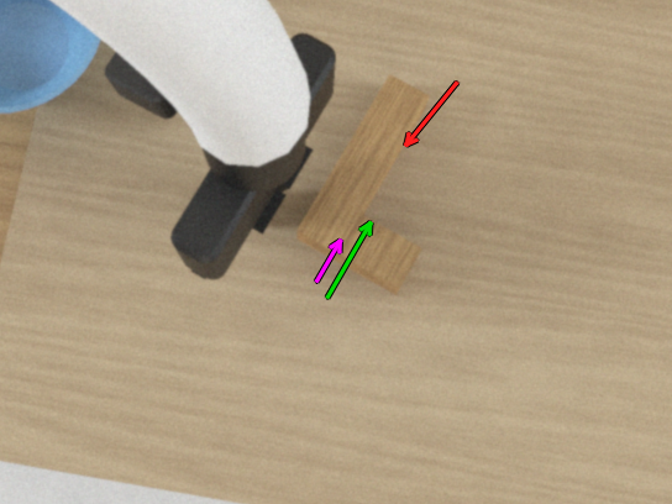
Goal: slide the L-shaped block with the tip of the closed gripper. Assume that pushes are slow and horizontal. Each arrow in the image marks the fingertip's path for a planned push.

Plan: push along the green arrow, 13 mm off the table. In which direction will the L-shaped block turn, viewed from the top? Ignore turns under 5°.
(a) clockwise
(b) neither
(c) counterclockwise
c
